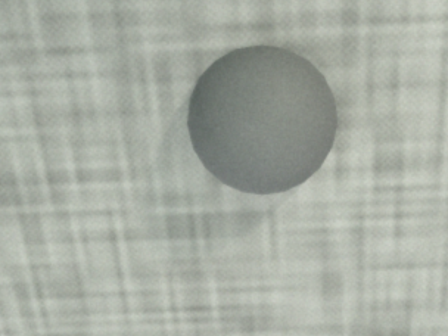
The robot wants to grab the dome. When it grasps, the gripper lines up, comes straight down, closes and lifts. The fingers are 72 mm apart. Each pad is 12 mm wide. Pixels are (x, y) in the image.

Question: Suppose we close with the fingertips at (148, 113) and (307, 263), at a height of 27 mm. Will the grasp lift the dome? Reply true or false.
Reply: false
